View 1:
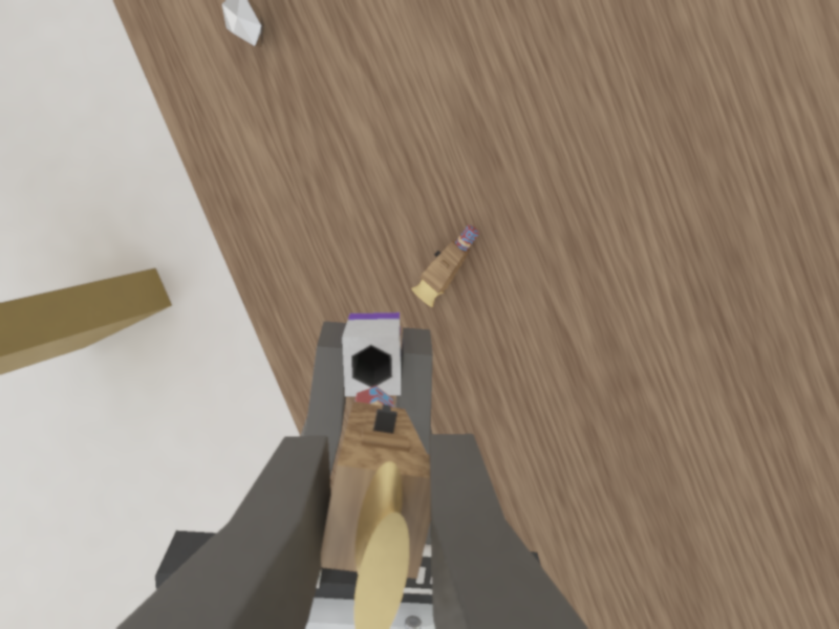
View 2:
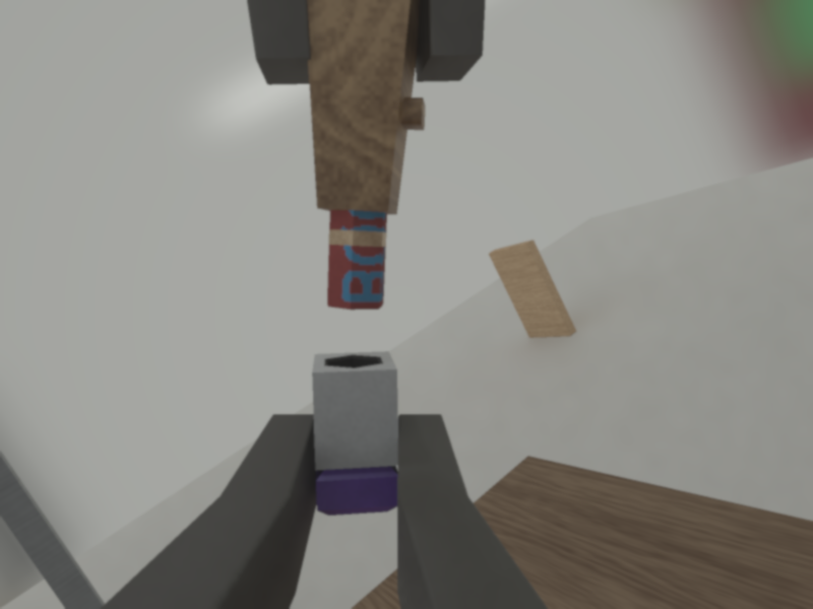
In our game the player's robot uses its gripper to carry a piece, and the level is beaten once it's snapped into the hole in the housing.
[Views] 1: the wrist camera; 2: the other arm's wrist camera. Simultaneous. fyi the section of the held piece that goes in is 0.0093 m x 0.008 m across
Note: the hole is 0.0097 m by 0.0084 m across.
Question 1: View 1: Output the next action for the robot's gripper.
Swing the piece's tail end 3 degrees to the left, pivoting on its tip. Turn it 12 degrees anticlockwise, as seen from its tail end. Shift the piece 0.0013 m to the left and 0.0054 m nearer to the camera. Then slide it straight in.

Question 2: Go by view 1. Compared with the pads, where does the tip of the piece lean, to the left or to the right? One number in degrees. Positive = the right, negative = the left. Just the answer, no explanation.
-5
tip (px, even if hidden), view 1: (372, 404)
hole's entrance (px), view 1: (371, 366)
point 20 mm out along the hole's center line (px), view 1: (367, 398)
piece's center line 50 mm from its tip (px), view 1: (378, 532)
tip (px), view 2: (355, 306)
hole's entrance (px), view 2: (353, 361)
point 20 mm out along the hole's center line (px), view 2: (350, 239)
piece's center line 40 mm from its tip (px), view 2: (365, 37)
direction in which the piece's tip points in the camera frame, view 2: [-0.04, 0.99, 0.11]
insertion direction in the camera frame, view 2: [0.02, 0.99, 0.13]
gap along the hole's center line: 0.0097 m
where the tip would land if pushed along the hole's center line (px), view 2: (357, 368)
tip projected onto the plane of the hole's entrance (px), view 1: (374, 388)
